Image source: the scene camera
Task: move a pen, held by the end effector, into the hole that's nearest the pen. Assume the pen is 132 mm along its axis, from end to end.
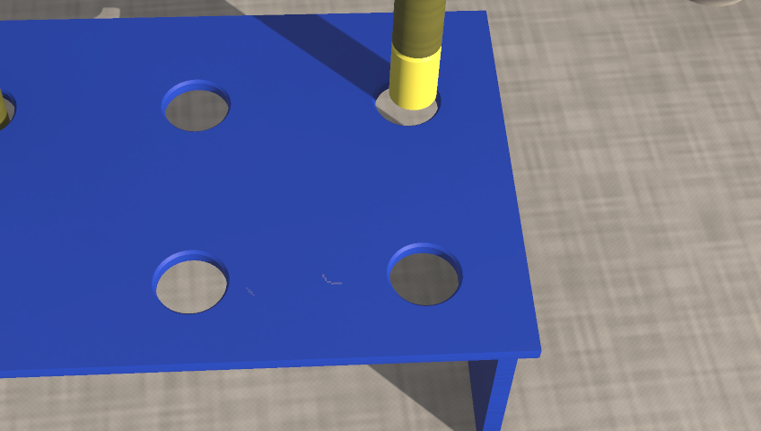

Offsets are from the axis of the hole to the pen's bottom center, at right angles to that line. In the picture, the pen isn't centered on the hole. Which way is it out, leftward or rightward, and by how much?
Rightward, 0.9 mm

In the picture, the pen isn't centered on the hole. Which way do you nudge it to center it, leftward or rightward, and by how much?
Leftward, 0.9 mm

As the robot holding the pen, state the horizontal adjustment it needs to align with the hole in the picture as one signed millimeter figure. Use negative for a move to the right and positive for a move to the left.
+0.9 mm
